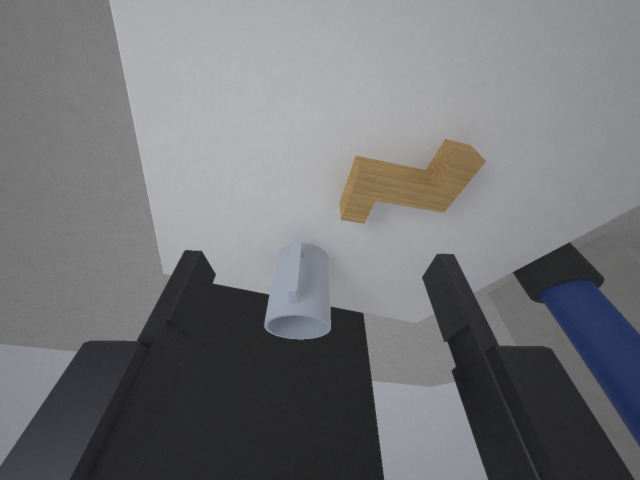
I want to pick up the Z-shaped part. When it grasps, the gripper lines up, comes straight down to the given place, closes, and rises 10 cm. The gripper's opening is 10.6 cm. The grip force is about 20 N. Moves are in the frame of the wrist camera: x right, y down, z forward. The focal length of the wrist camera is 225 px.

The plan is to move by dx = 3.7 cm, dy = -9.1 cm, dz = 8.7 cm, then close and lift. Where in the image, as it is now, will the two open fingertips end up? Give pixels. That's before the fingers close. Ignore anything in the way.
(301, 148) and (422, 150)

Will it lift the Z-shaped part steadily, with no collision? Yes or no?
No
